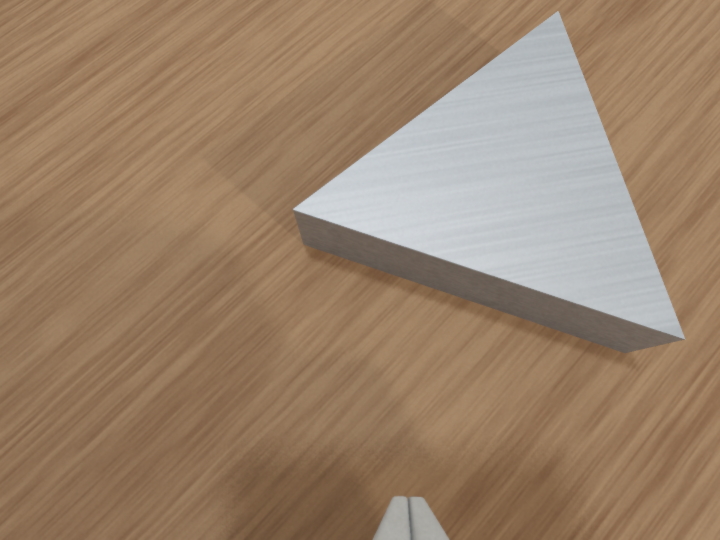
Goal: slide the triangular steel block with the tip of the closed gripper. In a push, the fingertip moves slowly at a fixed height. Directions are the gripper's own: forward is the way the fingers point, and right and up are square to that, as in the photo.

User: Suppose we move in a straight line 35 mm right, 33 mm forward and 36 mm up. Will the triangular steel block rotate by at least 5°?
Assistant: Yes

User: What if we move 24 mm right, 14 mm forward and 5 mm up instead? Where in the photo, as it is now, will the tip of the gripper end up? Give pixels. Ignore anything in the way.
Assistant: [522, 436]

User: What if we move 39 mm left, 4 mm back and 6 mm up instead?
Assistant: [183, 497]
